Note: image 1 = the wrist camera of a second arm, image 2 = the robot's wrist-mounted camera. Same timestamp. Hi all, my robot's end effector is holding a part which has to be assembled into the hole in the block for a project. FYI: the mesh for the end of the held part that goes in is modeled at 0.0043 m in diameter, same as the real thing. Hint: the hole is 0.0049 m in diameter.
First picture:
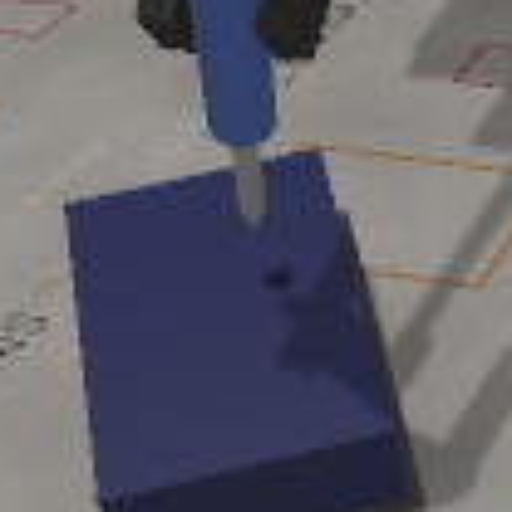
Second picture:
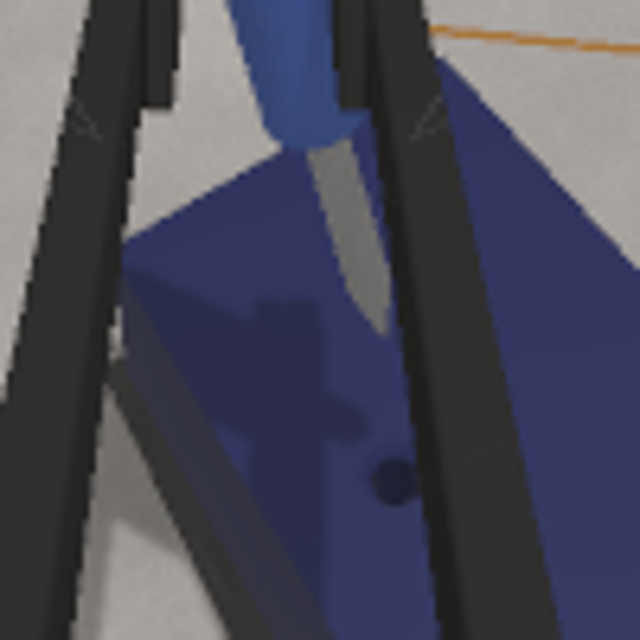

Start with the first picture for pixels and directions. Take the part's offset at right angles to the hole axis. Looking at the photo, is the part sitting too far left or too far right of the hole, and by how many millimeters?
Too far left, 2 mm
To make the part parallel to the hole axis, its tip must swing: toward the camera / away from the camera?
Toward
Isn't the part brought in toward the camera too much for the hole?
Yes
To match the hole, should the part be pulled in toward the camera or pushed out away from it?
Pushed out
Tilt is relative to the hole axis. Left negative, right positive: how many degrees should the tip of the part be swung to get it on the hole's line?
5°
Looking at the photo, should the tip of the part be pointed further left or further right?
It should be pointed further right.
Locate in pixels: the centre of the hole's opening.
[278, 277]
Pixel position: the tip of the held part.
[254, 227]
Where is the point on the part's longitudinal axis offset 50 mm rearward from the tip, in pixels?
[231, 31]
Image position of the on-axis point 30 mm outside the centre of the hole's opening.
[245, 159]
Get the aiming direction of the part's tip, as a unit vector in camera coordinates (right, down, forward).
[-0.10, 0.55, 0.83]
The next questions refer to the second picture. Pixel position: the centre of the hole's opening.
[395, 474]
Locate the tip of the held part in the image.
[383, 333]
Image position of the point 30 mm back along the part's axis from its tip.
[313, 95]
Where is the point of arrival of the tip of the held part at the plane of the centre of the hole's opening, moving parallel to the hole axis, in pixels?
[392, 444]
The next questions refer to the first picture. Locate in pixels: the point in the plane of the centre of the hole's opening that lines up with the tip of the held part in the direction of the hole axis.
[272, 289]
